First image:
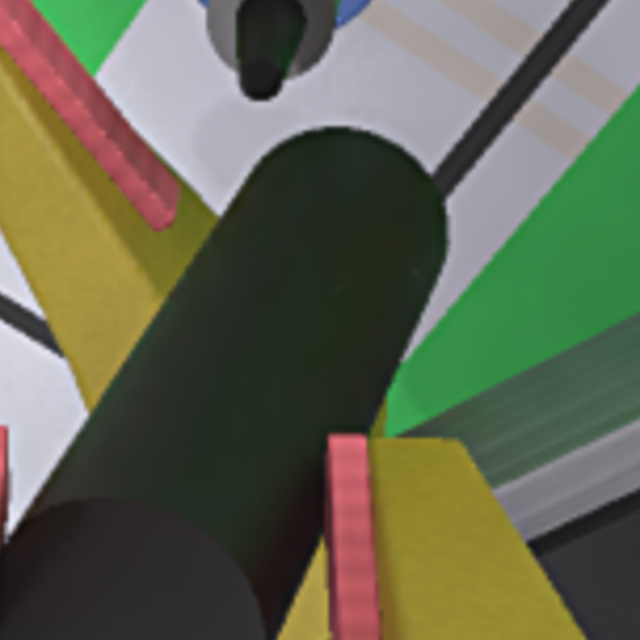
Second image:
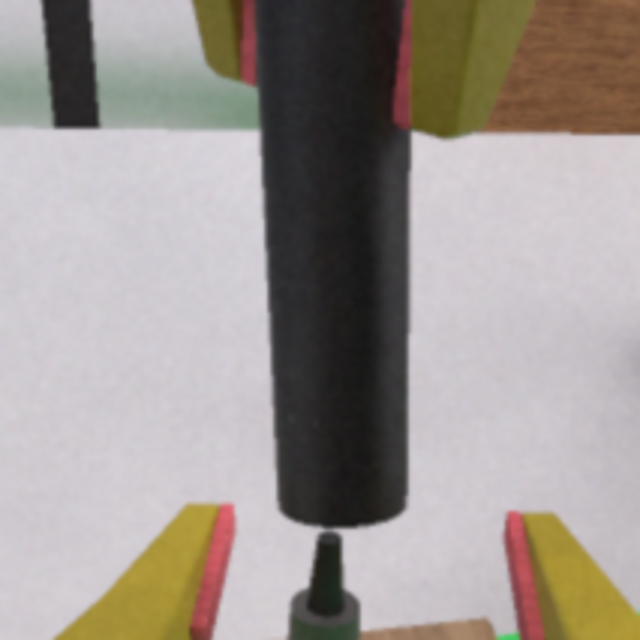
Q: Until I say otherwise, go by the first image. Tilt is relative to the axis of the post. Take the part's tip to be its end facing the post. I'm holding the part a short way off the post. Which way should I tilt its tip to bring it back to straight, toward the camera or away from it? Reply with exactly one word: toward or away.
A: toward
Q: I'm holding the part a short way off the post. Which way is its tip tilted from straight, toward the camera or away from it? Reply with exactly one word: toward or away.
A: away
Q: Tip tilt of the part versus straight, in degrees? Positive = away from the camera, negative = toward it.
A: +4°
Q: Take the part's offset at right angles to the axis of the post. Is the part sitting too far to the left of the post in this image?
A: No
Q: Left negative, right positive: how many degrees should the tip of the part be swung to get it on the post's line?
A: -10°
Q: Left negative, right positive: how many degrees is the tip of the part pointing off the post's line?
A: 10°
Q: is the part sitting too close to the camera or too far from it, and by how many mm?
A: too far from the camera, 5.9 mm
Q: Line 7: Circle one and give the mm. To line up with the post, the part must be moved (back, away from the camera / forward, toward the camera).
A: Forward, toward the camera, 5.9 mm
